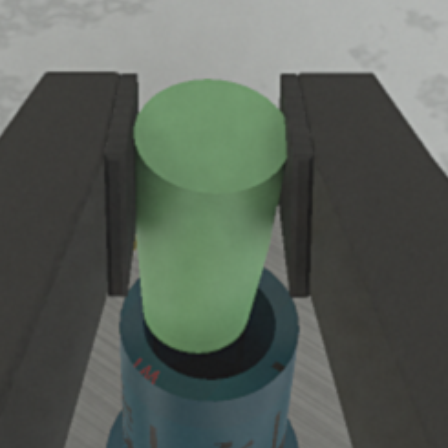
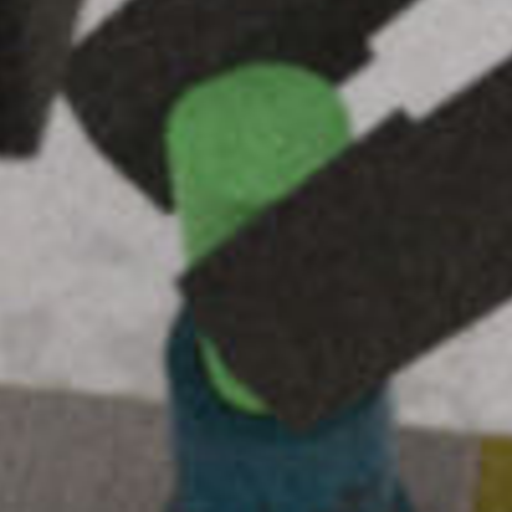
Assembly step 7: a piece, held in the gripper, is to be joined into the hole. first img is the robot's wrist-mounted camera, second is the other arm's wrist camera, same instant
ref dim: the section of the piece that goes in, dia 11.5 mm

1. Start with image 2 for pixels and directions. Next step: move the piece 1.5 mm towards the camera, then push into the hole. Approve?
Not yet. That move goes the wrong way. Shift the piece 1.5 mm away from the camera. Then push it straight in.
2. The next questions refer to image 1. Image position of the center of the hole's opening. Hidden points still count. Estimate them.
(209, 322)
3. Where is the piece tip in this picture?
(196, 307)
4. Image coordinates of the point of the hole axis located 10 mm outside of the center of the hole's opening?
(212, 254)
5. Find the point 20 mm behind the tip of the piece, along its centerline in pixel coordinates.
(209, 161)
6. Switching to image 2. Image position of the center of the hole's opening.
(279, 349)
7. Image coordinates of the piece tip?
(276, 357)
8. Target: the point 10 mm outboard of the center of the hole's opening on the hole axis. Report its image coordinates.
(275, 259)
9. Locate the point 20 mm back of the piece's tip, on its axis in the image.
(262, 164)
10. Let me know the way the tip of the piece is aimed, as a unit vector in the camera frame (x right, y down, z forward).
[0.00, 0.79, 0.61]
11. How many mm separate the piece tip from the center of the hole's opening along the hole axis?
1.0 mm
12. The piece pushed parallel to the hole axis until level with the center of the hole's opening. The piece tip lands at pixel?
(276, 366)
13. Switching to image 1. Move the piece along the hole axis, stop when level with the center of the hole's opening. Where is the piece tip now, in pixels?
(195, 313)
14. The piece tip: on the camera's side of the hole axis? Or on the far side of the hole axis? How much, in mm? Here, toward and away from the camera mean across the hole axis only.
far side, 0.8 mm
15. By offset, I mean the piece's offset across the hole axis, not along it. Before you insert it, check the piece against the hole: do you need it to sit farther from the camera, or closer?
Closer
